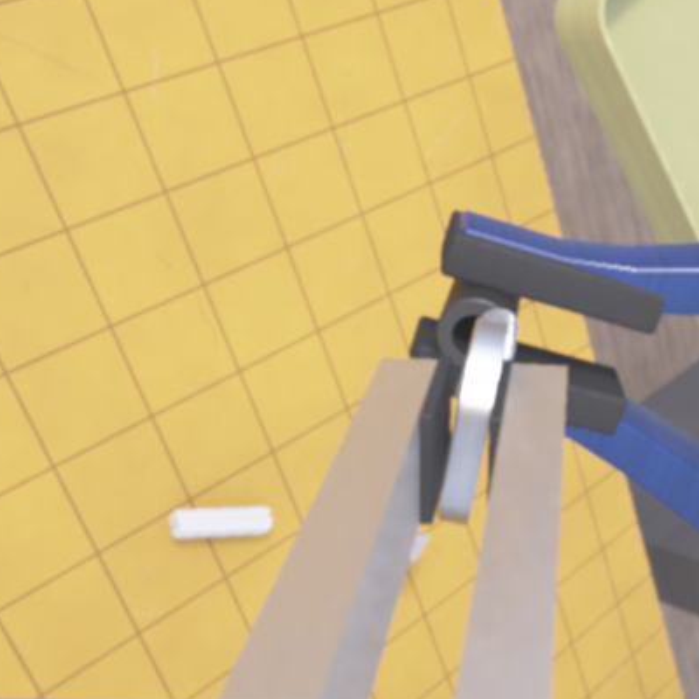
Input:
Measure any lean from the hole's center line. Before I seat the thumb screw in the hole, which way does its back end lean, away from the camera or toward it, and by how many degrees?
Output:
Toward the camera, by 3.0 degrees.

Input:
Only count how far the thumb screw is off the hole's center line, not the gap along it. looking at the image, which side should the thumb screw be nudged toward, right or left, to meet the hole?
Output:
left

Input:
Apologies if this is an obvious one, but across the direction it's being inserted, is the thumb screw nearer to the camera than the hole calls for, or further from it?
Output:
nearer

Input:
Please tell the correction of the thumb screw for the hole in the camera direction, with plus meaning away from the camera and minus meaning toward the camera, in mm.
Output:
+3.7 mm
